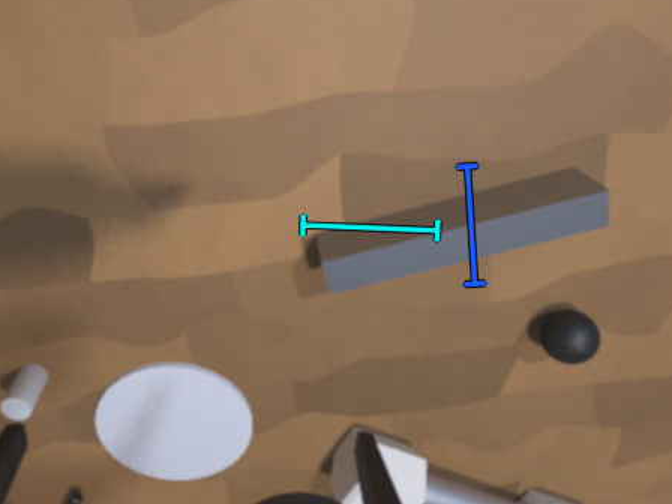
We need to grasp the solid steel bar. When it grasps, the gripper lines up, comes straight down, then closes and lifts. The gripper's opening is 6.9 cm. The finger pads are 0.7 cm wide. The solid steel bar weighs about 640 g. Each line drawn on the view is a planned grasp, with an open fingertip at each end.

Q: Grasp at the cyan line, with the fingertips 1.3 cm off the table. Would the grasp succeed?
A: No
